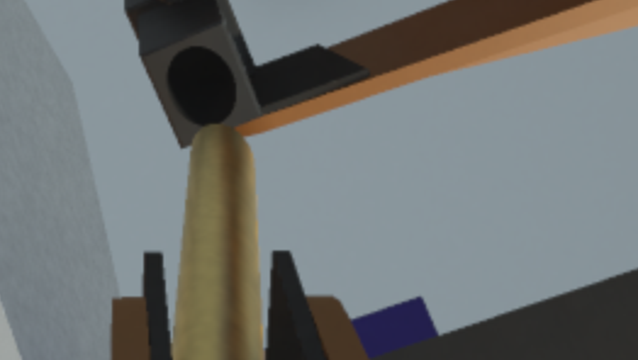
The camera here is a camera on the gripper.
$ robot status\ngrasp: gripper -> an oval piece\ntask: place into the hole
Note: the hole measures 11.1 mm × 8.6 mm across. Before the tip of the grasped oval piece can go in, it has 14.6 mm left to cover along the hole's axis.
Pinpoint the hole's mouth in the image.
(201,86)
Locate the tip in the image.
(222,160)
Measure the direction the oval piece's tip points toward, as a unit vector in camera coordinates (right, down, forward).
[0.08, -0.41, 0.91]
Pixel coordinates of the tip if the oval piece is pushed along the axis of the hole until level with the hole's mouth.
(213,120)
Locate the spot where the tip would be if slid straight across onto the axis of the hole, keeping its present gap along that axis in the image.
(209,123)
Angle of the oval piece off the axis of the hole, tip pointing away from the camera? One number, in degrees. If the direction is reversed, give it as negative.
-1
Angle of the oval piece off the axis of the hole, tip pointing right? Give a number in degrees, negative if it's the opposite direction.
5
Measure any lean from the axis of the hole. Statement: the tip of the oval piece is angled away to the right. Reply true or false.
true
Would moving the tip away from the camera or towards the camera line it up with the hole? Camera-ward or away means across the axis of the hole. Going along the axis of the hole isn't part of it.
Towards
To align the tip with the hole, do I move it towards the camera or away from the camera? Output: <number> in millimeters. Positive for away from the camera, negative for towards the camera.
-5
